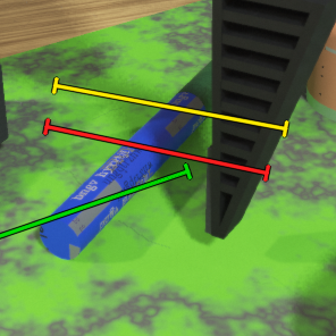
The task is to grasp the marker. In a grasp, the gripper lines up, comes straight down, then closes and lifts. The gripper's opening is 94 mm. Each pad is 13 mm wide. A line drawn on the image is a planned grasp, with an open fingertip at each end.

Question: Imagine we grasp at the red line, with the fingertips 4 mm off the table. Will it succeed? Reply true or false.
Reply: true
